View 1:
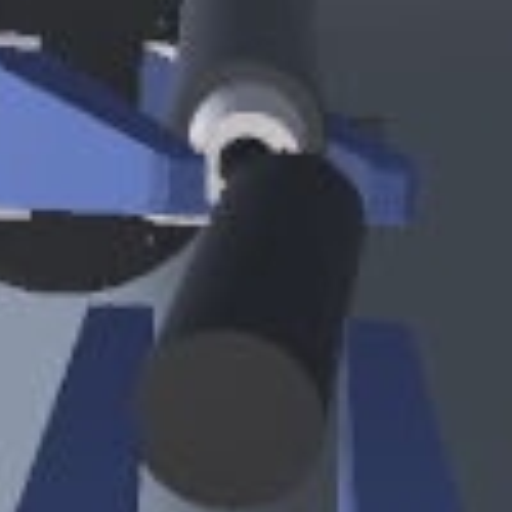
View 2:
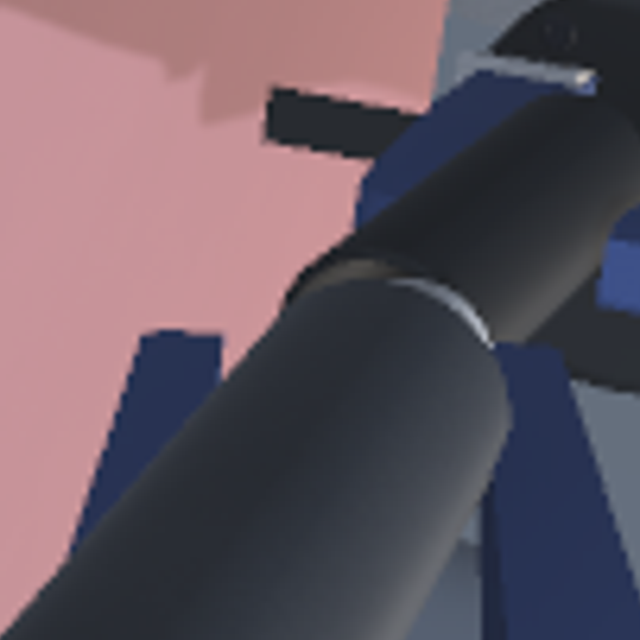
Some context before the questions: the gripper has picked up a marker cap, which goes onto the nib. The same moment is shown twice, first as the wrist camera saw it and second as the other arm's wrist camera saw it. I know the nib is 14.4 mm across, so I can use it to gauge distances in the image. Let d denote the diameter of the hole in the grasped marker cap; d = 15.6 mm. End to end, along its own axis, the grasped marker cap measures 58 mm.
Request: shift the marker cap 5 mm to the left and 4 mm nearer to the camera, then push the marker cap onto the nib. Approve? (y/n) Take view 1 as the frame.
No. Tilt the marker cap's rear end 6.8 degrees to the right, pivoting on its leading end. Then make that move, and guide it straight on.
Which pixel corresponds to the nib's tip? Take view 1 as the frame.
(247, 182)
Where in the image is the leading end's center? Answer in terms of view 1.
(290, 222)
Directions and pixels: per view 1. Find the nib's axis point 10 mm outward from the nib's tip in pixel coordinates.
(246, 209)
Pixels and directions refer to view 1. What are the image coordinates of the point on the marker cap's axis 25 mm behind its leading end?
(266, 296)
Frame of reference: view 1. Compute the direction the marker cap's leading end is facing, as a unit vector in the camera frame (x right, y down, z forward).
[0.07, -0.33, 0.94]
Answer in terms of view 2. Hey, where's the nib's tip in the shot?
(433, 324)
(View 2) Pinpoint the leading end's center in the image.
(371, 347)
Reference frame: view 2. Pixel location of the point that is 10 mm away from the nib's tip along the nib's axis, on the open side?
(460, 286)
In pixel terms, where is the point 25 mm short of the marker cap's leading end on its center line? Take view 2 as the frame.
(469, 263)
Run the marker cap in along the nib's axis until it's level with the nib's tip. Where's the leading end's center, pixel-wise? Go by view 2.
(366, 355)
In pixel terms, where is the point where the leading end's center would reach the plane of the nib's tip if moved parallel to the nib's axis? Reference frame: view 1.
(290, 217)
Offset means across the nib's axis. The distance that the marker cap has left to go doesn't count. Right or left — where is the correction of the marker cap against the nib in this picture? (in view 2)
Right
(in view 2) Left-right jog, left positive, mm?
-6 mm
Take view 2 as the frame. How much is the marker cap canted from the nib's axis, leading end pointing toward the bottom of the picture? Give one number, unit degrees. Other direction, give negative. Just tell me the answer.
-0.9
